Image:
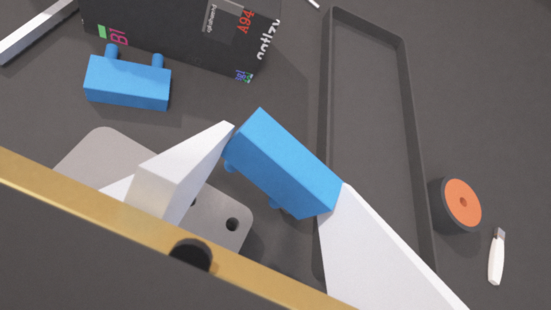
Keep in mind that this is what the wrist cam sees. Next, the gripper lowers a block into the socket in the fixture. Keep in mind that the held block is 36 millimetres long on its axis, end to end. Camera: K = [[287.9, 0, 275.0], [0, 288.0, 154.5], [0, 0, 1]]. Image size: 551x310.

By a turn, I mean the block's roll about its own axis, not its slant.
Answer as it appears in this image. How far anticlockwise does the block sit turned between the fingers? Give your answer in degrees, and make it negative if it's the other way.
-10

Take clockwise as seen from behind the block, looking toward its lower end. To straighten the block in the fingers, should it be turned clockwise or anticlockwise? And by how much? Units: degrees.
Anticlockwise, 10°

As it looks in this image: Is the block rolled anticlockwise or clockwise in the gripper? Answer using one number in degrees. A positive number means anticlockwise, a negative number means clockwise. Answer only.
-10

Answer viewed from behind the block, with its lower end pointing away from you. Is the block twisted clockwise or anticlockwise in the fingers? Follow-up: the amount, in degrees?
Clockwise, 10°
